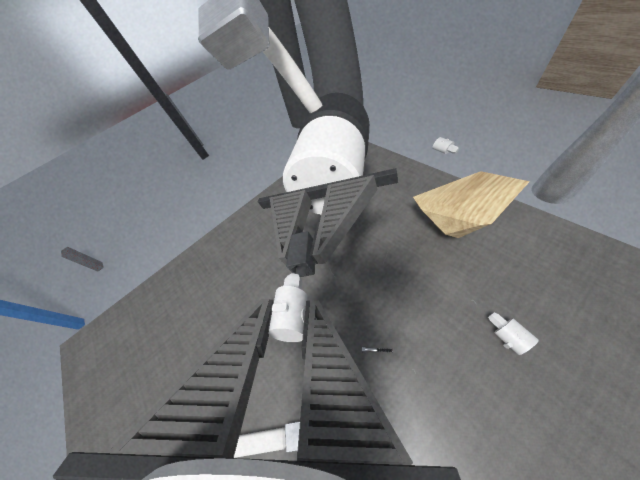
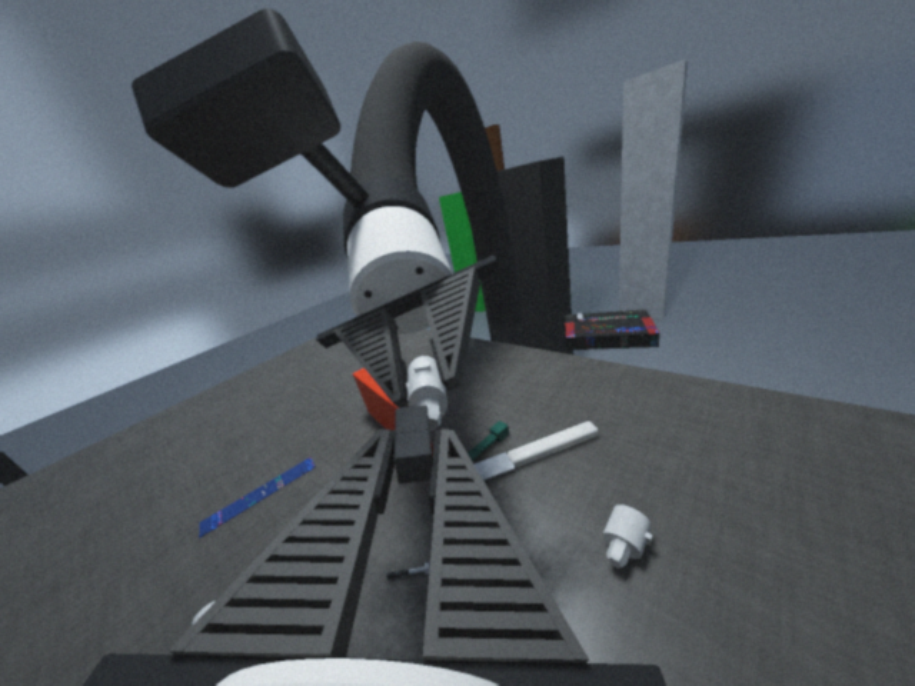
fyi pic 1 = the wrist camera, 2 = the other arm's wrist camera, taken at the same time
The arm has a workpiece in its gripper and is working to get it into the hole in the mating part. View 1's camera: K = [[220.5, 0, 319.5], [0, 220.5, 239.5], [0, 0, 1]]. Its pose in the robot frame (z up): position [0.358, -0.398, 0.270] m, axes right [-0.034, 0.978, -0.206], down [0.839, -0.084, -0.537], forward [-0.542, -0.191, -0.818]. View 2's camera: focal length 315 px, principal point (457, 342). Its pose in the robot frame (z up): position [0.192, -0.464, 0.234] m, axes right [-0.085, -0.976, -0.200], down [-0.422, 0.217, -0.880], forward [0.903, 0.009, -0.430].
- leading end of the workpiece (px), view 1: (294, 276)
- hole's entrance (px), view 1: (300, 270)
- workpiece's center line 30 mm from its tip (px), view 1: (288, 324)
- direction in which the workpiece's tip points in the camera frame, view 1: [0.03, -0.76, 0.65]
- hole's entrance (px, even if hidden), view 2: (413, 418)
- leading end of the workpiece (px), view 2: (429, 424)
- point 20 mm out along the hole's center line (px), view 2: (412, 388)
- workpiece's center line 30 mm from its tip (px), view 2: (426, 381)
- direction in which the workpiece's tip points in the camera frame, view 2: [0.14, 0.52, -0.84]
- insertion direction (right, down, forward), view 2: [0.14, 0.53, -0.84]
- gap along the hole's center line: 0.2 mm
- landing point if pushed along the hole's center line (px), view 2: (429, 424)
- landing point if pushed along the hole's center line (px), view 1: (294, 276)
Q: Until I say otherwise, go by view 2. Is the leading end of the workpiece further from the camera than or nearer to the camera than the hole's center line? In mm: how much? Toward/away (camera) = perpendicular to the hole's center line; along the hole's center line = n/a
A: further, 4.5 mm
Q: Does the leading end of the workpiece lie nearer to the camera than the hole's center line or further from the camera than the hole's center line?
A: further
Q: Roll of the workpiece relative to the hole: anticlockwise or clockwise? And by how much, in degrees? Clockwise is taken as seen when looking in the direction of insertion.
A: clockwise, 6°
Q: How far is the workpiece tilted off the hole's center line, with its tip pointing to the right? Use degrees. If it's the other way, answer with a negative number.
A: 0
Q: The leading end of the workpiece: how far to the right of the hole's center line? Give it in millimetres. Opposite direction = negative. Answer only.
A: 7.0
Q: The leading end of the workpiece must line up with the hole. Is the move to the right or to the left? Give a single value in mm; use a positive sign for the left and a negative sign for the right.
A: 7.0
